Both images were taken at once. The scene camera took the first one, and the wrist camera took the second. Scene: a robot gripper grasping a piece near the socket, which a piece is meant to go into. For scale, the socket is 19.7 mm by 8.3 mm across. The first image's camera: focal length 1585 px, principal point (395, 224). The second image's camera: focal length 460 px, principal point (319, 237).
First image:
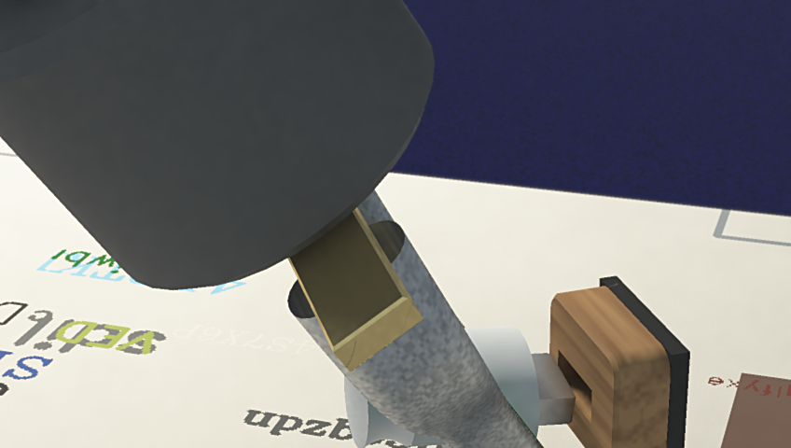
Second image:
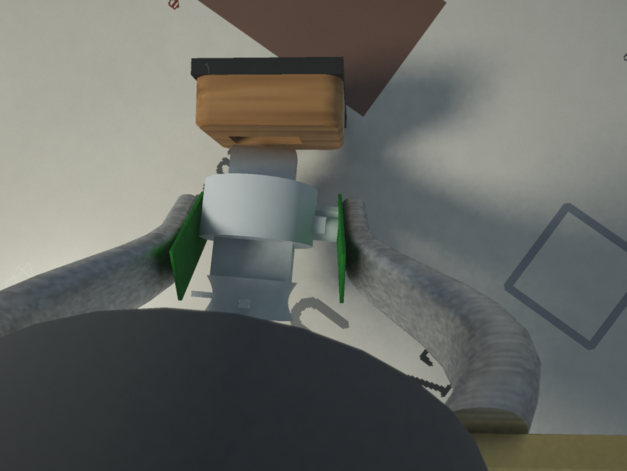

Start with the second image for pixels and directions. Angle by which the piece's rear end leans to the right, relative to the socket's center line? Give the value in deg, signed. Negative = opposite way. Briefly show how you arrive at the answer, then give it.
Tip at (265, 150)
30 mm back along its center line: (254, 255)
If it were straight, that would be at (262, 256)
The difference has a component of 7.8 px to the left
At about 3.6 px/mm, that's 7.8 / 3.6 = 2.2 mm
Its rear end leans asin(2.2 / 30) = 4° that way, so its tip points to the right
Answer: -4
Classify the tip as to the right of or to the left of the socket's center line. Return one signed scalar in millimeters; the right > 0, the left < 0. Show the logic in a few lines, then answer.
Tip at (265, 150), socket at (266, 140)
Gap along the axis ≈ 3.0 mm
Pushed straight in, it lands at (265, 140)
Its miss has a component of 0.3 px to the left
Scale that way ≈ 3.53 px/mm
Offset = 0.3 / 3.53 = 0.1 mm
Answer: -0.1
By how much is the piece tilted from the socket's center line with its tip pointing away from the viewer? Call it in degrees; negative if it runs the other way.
5
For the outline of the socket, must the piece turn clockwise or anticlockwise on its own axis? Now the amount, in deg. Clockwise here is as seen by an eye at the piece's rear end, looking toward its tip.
4° anticlockwise
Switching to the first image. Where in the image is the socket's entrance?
(574, 385)
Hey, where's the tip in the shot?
(561, 387)
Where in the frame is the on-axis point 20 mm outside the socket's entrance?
(489, 400)
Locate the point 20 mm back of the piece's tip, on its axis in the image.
(475, 392)
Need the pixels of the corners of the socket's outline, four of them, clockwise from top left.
(558, 349), (592, 390), (590, 423), (557, 380)
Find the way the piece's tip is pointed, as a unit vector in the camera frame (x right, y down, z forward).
[0.97, -0.03, 0.24]
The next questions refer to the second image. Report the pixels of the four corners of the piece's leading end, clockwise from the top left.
(233, 144), (295, 149), (296, 156), (237, 151)
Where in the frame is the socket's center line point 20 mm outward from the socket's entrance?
(264, 210)
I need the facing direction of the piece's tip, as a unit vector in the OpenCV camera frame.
[0.08, -0.99, 0.12]
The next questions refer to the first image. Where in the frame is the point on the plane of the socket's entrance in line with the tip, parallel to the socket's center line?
(574, 385)
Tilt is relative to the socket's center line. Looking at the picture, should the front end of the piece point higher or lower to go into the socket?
higher
